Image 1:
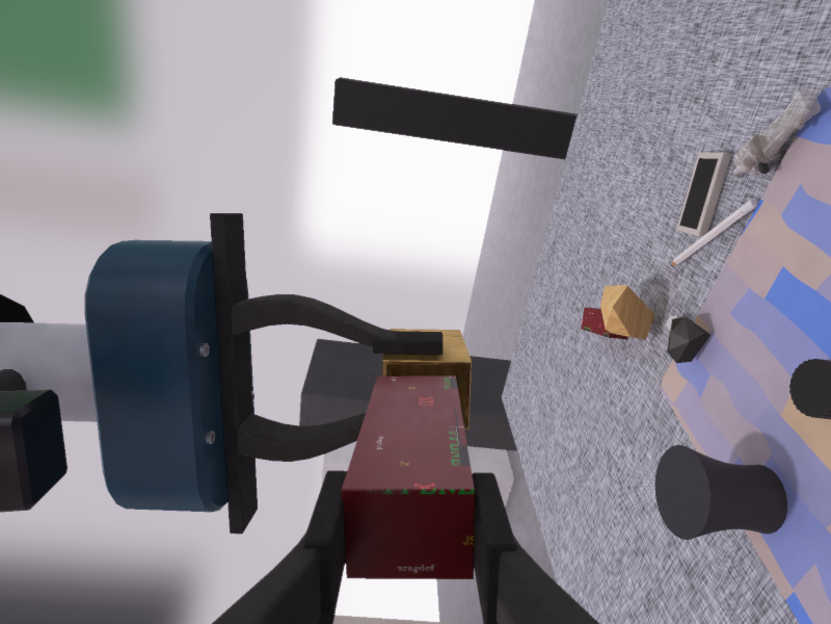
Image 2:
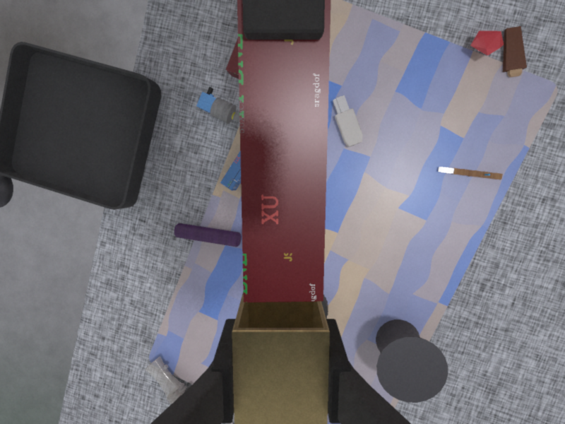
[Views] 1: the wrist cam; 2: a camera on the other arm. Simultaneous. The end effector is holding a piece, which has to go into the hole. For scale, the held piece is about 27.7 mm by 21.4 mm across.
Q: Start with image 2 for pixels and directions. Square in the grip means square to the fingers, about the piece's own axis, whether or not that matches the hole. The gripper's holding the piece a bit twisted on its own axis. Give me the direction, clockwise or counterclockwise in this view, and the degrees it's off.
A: Counterclockwise, 2°
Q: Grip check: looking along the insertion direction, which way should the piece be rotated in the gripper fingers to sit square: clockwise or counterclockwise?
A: Clockwise
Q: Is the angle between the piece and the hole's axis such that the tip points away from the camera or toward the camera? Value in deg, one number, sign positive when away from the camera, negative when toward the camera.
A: 1
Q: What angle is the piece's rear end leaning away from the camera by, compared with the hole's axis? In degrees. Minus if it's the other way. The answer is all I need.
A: -1
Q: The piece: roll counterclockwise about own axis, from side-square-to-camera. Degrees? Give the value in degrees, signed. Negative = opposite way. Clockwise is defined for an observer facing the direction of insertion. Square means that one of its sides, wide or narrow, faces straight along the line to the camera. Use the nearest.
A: 2
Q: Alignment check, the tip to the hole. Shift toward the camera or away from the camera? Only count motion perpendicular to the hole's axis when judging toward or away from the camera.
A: away
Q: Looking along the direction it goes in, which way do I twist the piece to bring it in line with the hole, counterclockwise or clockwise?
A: Twist it 2° clockwise.
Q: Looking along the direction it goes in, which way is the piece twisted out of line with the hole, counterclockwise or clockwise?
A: It's twisted 2° counterclockwise out of line.
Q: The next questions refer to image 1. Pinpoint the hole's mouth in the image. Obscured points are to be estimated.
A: (426, 395)
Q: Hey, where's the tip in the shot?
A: (417, 404)
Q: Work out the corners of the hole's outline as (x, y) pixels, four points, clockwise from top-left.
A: (386, 364), (467, 365), (465, 426), (385, 424)
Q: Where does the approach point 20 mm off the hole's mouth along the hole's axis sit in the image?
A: (427, 416)
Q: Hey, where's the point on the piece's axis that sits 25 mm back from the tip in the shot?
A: (415, 433)
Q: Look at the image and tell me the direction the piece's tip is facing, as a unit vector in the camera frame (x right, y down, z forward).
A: [0.03, -0.20, 0.98]
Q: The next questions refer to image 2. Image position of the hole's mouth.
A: (280, 305)
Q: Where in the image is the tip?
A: (281, 282)
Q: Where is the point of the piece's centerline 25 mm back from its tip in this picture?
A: (281, 202)
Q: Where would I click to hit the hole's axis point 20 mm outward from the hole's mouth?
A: (280, 244)
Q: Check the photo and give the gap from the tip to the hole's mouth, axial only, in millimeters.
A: 8.7
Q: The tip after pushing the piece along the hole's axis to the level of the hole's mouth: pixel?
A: (281, 309)
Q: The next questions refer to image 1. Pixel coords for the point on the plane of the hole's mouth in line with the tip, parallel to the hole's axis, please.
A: (417, 396)
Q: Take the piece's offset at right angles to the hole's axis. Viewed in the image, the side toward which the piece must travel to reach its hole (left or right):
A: Right
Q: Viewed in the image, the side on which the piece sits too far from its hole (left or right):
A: Left
